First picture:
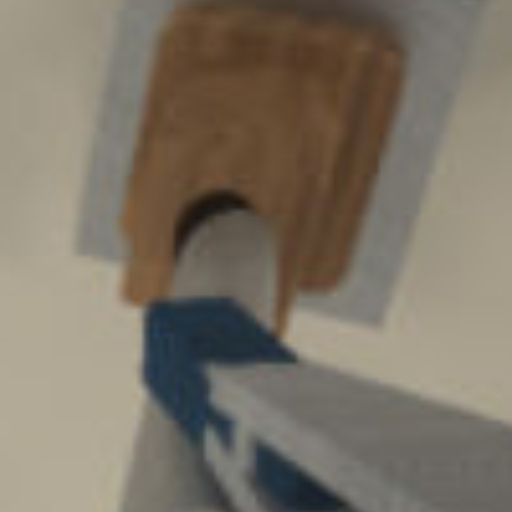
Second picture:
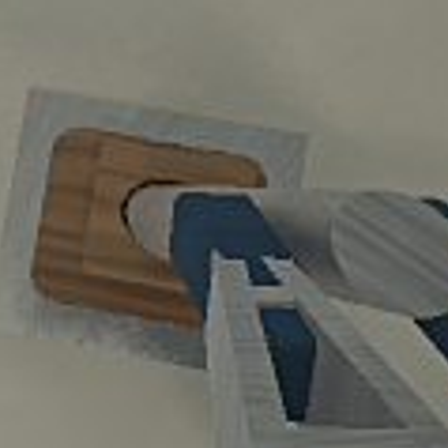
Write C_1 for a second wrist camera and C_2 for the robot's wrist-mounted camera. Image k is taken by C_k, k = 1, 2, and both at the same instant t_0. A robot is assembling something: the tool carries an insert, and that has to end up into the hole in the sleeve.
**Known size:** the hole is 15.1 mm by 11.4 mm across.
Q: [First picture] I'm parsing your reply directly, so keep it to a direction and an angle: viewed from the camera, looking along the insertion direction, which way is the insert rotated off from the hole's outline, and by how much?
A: clockwise 22°

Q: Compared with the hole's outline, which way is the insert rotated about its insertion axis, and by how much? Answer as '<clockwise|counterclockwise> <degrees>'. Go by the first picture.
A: clockwise 22

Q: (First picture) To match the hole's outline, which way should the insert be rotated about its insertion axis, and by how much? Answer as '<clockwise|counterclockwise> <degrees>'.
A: counterclockwise 22

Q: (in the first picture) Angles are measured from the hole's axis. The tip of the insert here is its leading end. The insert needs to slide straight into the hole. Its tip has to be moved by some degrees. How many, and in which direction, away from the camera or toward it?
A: 12 degrees, toward the camera.

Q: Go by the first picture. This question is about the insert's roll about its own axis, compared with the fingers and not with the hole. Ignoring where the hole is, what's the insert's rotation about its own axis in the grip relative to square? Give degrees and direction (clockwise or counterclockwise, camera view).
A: 32° clockwise

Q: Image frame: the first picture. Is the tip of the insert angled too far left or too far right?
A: Too far left

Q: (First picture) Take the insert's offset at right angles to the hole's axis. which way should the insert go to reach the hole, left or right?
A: left

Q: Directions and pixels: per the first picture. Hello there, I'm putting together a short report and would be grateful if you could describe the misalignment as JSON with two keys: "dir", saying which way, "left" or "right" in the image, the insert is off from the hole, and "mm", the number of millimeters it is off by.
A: {"dir": "right", "mm": 1.7}

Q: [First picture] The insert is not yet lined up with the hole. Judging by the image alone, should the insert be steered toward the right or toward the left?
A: Toward the left
